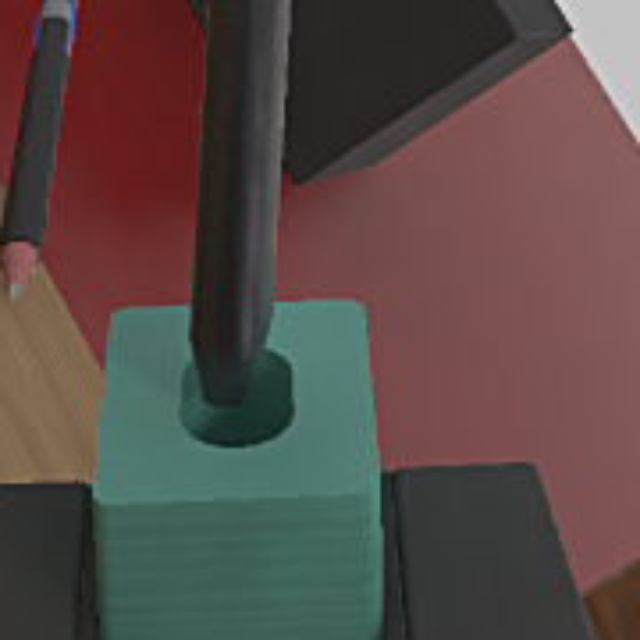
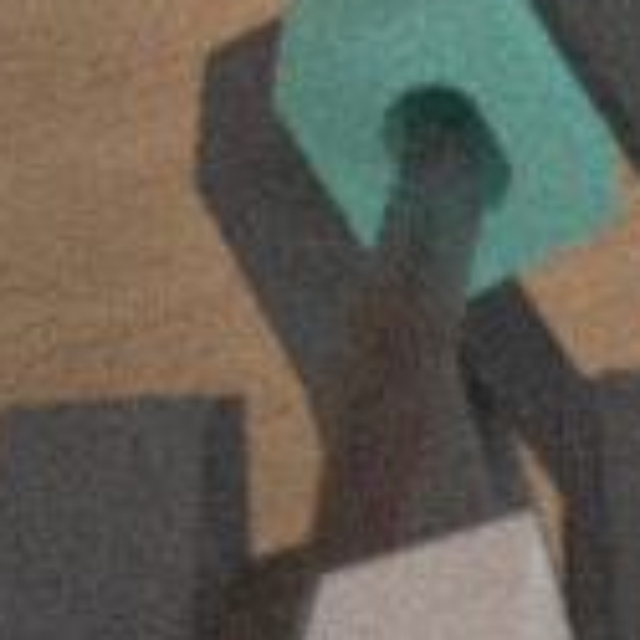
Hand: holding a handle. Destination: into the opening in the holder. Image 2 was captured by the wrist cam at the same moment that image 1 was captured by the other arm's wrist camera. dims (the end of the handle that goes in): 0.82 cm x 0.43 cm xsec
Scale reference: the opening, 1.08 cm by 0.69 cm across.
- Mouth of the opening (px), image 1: (237, 394)
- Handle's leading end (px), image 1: (227, 393)
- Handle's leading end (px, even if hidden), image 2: (446, 173)
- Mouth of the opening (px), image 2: (446, 152)
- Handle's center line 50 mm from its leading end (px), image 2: (385, 403)
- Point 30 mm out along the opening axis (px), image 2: (438, 395)
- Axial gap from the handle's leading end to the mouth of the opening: 0.8 mm
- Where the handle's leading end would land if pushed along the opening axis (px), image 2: (446, 167)
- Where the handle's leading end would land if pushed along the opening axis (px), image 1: (228, 404)
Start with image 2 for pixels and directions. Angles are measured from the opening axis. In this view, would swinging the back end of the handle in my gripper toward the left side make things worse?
Yes
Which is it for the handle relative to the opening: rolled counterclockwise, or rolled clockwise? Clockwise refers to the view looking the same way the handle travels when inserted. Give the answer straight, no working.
Clockwise
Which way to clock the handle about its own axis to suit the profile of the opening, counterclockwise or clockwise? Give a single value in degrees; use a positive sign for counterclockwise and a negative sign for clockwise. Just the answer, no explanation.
12.2
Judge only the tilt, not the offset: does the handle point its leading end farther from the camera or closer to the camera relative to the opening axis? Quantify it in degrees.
Farther, 14.3°
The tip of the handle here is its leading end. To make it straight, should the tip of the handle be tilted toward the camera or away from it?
The tip should be tilted 14.3° toward the camera.
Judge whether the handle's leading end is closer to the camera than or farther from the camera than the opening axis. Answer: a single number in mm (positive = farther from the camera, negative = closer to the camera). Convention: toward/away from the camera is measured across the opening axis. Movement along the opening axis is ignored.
1.1
